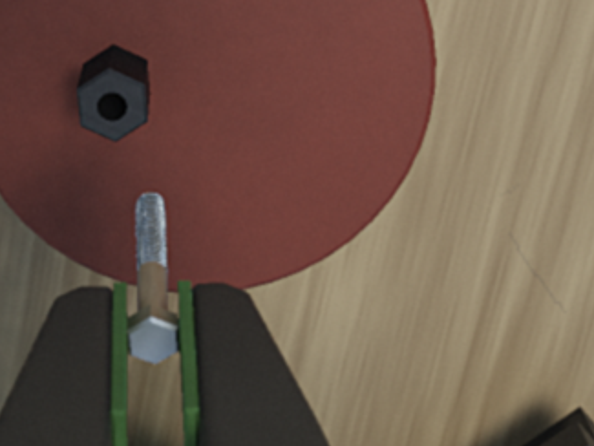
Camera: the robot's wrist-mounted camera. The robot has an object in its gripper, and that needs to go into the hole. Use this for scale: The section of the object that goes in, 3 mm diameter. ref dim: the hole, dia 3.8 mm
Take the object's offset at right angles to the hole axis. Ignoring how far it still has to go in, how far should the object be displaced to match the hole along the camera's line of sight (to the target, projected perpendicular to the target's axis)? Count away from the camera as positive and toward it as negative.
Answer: -1 mm
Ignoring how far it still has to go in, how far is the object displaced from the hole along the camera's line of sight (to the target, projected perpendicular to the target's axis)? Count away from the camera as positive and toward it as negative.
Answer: +1 mm
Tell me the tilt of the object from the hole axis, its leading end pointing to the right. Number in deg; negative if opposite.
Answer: -3
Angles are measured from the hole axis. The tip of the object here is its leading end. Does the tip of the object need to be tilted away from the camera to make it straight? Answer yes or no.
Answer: yes
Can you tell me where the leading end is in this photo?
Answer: (150, 204)
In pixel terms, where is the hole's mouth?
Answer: (112, 106)
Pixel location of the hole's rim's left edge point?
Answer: (96, 105)
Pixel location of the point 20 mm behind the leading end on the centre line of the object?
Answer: (153, 324)
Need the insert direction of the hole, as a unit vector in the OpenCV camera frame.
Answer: [0.01, -0.27, 0.96]
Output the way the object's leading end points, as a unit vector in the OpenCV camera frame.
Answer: [-0.03, -0.42, 0.91]
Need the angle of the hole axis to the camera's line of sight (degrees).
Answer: 20°
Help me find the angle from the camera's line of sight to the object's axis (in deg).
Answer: 33°
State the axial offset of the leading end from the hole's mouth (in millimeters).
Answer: 25 mm
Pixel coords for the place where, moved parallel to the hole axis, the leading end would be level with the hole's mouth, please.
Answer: (155, 122)
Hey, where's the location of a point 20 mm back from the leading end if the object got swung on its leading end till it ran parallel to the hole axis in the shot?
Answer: (144, 293)
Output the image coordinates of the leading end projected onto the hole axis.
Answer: (99, 186)
